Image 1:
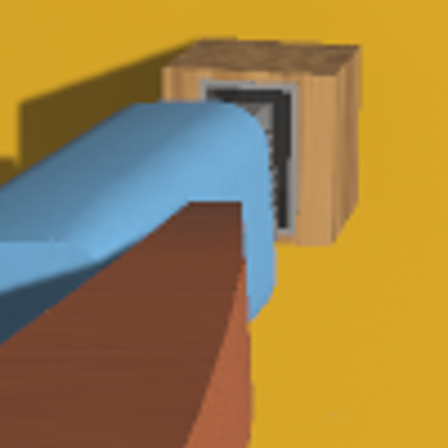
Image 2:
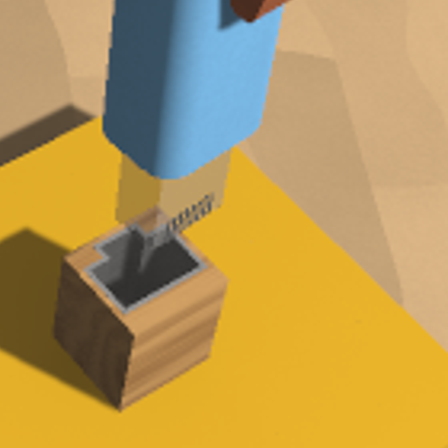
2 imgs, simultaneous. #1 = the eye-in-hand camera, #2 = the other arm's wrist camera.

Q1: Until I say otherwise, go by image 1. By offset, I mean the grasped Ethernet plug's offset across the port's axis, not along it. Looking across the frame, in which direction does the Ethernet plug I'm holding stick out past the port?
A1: To the right.
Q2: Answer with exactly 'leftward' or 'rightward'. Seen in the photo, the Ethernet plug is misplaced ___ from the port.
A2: rightward
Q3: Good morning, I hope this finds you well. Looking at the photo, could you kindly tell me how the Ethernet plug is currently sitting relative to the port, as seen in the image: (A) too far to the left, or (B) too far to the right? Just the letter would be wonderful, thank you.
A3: B
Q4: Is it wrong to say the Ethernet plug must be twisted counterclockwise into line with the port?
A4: Yes
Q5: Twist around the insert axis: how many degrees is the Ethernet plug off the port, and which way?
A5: 4°, counterclockwise
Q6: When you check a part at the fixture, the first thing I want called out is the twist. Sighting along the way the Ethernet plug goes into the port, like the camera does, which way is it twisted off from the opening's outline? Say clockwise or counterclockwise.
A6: counterclockwise
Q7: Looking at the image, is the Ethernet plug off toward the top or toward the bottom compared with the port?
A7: It's off toward the top of the image.
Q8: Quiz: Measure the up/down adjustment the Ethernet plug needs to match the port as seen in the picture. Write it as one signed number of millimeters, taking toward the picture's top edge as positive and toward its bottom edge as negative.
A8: -1.1 mm
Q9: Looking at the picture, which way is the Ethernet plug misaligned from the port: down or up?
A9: Up
